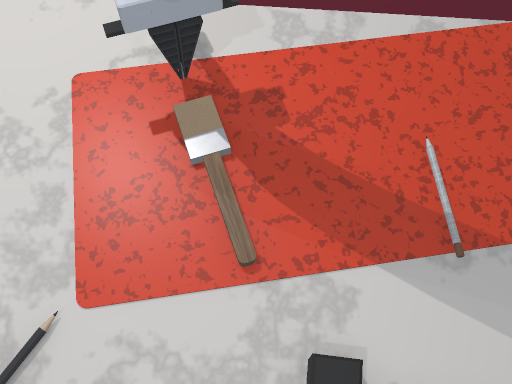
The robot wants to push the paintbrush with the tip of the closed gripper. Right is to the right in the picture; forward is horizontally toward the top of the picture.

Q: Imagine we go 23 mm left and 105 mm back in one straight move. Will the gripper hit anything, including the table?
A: Yes
